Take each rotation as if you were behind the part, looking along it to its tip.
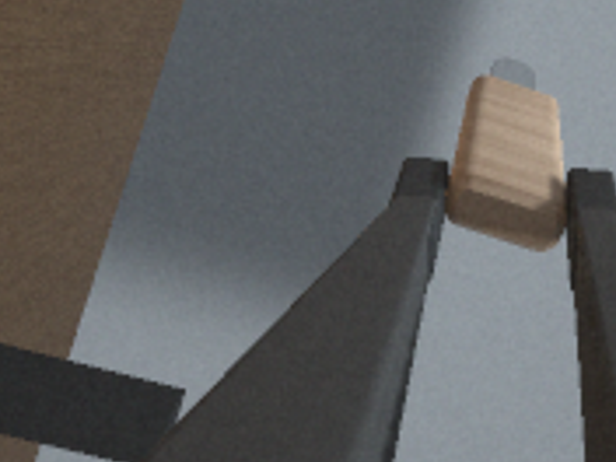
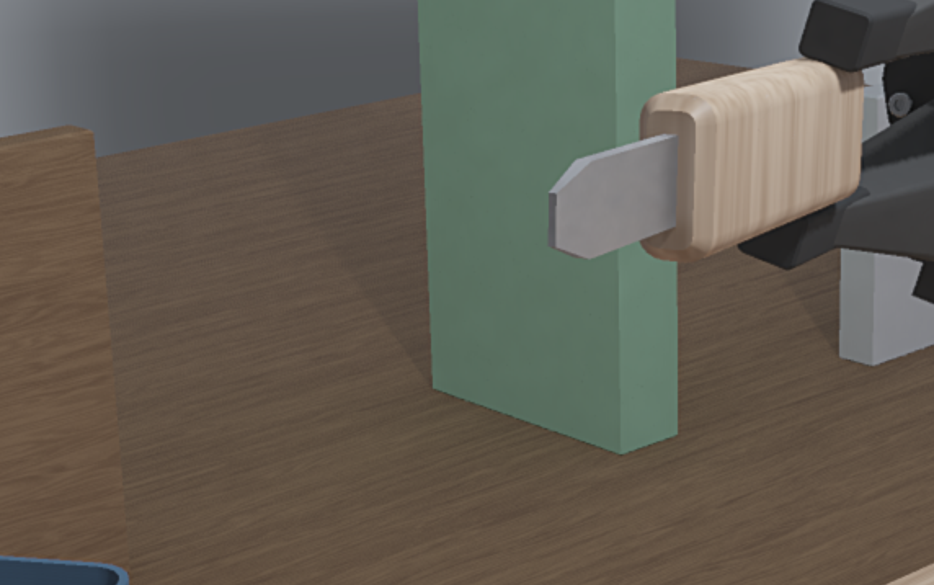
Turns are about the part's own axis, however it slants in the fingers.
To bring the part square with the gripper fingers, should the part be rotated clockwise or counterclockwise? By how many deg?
Counterclockwise, 16°
